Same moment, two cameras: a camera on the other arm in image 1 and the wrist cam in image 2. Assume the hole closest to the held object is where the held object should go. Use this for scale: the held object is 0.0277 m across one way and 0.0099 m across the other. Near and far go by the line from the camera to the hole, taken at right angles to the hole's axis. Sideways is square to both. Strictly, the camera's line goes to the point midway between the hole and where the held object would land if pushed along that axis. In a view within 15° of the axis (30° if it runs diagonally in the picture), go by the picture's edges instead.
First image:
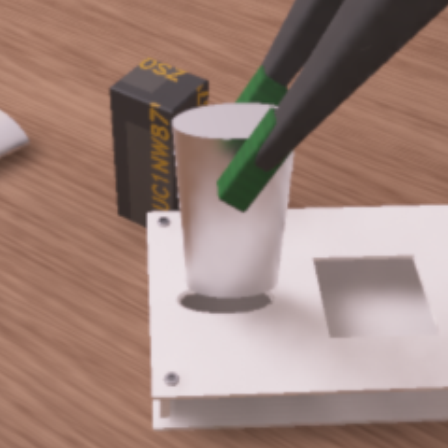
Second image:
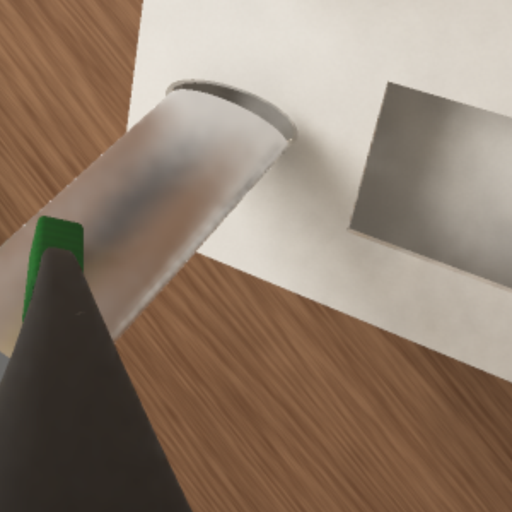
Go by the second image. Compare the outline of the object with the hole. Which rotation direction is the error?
Clockwise
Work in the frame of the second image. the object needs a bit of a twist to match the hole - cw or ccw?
ccw
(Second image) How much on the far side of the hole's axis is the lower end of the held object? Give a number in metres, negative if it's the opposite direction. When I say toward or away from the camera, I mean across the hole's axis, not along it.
-0.0020
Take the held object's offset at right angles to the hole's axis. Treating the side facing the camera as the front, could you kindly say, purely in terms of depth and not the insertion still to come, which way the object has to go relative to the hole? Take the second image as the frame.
Toward the back
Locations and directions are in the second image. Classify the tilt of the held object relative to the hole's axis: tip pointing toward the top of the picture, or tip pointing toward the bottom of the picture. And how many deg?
Up, 5°
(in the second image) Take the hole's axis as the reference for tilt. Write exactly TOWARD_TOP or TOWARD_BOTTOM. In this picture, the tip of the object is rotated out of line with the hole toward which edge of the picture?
TOWARD_TOP
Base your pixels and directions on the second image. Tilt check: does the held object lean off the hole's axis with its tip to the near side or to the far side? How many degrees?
Near side, 13°
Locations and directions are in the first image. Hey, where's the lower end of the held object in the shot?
(232, 283)
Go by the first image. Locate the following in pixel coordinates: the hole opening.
(225, 298)
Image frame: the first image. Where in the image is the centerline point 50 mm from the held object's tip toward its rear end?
(233, 184)
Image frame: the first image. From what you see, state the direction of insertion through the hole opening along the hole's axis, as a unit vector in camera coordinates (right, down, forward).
[-0.01, 0.65, 0.76]
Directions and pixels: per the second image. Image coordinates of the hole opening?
(229, 114)
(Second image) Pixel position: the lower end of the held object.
(226, 120)
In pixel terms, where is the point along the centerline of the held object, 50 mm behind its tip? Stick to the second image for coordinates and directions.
(77, 269)
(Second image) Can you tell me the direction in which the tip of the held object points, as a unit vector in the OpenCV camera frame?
[0.60, -0.53, 0.59]
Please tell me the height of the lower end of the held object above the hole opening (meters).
0.0057 m
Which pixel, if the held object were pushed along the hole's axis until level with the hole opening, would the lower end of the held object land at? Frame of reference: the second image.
(237, 111)
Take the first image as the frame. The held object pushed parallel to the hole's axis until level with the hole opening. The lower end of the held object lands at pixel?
(231, 295)
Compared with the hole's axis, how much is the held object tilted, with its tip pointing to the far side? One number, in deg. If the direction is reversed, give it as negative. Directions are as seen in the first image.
14
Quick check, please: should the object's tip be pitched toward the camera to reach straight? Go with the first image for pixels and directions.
Yes
